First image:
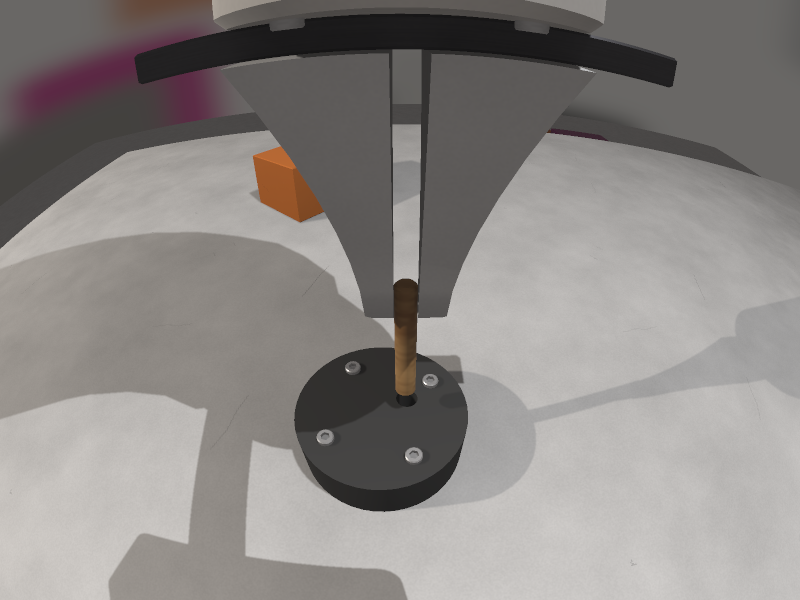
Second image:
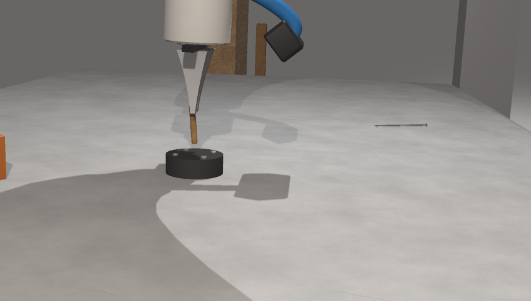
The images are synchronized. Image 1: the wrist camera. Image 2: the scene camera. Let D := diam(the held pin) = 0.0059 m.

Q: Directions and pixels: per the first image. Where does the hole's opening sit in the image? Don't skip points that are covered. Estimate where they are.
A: (407,398)

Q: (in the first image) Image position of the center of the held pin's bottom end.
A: (405,390)

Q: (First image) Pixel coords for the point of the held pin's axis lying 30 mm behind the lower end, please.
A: (405,307)

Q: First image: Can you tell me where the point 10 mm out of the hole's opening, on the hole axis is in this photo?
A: (407,378)

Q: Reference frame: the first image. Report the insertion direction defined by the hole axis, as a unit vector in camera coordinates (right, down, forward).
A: [0.00, 0.78, 0.63]

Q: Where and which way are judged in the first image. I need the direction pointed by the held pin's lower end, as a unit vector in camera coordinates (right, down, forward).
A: [0.01, 0.83, 0.56]

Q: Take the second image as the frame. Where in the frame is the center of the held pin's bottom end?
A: (194,143)

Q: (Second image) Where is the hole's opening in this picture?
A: (191,151)

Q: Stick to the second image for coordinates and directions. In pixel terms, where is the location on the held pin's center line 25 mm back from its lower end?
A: (192,117)

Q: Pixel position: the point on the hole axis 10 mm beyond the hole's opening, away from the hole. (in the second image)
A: (191,141)

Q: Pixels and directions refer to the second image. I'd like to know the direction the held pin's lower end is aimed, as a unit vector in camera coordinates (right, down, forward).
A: [0.05, 0.98, 0.20]

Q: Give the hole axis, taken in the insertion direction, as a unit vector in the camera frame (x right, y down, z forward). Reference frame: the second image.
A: [-0.04, 0.98, 0.20]

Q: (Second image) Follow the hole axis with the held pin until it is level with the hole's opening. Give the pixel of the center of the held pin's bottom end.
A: (194,152)

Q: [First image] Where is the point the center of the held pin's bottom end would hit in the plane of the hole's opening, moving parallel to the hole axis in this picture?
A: (405,406)

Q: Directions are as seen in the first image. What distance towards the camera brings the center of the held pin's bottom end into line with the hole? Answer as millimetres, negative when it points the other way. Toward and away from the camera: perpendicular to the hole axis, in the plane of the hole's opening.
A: -3.3

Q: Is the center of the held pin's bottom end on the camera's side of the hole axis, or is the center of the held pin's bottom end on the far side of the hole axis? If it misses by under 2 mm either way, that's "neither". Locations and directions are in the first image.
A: camera's side

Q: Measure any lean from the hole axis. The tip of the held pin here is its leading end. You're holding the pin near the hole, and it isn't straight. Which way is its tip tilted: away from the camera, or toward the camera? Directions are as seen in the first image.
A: toward

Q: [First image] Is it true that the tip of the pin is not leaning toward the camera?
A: No

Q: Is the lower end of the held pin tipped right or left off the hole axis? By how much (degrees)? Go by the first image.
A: 0°

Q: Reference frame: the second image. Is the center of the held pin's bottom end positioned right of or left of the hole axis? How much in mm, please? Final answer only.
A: right, 3.1 mm

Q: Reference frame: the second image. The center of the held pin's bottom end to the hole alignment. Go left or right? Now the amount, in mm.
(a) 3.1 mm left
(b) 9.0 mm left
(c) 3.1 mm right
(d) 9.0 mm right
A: a
